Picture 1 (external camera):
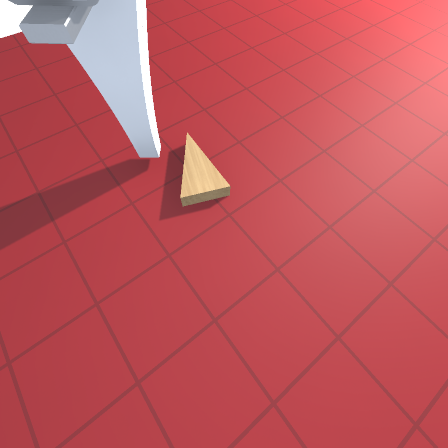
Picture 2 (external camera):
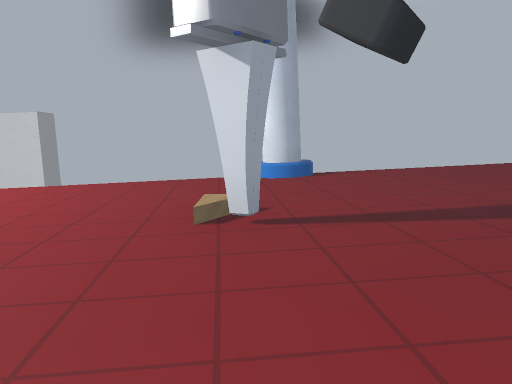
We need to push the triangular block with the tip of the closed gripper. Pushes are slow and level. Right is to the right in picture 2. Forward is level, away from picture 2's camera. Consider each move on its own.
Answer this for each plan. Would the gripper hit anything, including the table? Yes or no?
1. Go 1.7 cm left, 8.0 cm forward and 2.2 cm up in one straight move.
No
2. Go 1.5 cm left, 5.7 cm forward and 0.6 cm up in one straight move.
Yes
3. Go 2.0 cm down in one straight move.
Yes
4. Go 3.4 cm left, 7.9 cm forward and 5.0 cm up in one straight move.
No
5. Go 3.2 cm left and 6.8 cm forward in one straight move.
Yes
